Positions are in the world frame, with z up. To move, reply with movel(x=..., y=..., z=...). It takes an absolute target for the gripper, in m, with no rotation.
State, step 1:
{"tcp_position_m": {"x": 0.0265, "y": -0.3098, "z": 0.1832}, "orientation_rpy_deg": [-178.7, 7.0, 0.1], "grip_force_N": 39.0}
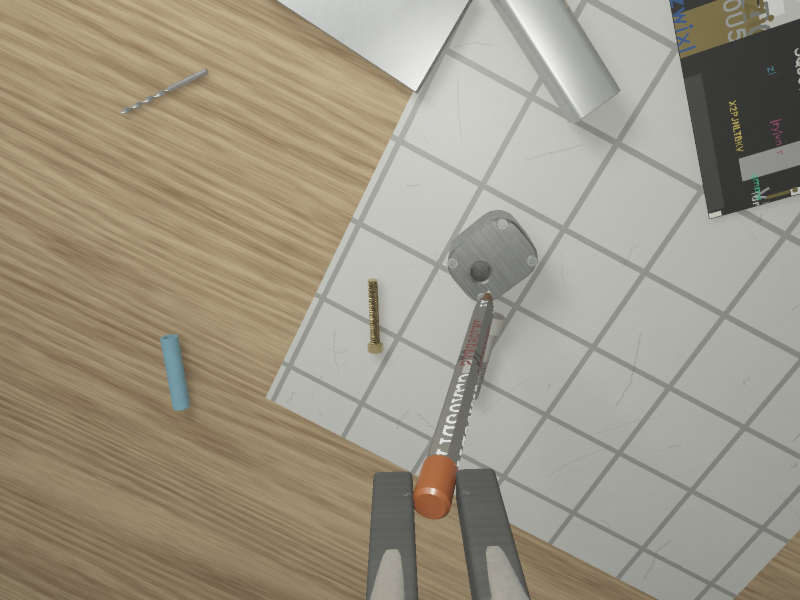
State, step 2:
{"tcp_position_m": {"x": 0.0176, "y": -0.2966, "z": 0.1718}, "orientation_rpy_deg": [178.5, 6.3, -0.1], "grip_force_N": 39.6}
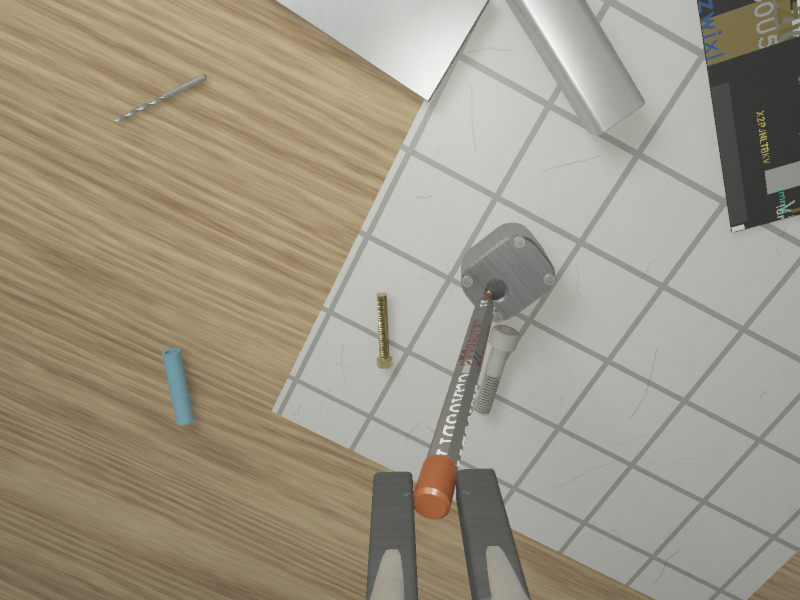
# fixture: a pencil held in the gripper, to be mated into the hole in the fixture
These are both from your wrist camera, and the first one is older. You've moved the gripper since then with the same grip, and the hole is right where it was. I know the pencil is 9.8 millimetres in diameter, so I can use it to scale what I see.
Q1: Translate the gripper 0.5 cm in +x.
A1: movel(x=0.0226, y=-0.2966, z=0.1718)
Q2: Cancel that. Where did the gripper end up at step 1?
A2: {"x": 0.0265, "y": -0.3098, "z": 0.1832}
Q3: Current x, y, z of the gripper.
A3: {"x": 0.0176, "y": -0.2966, "z": 0.1718}
